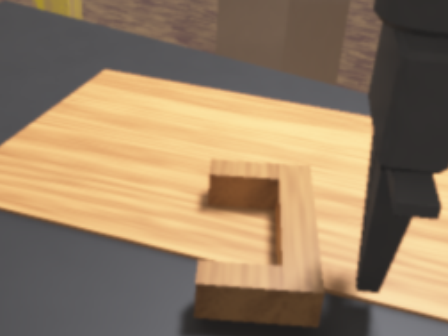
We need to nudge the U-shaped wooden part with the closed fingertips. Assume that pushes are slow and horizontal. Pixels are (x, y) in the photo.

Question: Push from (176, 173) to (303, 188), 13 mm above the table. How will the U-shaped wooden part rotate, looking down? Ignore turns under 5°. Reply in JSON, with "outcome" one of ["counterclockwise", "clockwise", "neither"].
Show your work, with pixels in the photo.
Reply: In the photo, it goes mostly right.
The center of mass is at (274, 234).
The push's line passes above the center of mass.
Pushing right, above the center of mass, turns it clockwise.
Answer: {"outcome": "clockwise"}
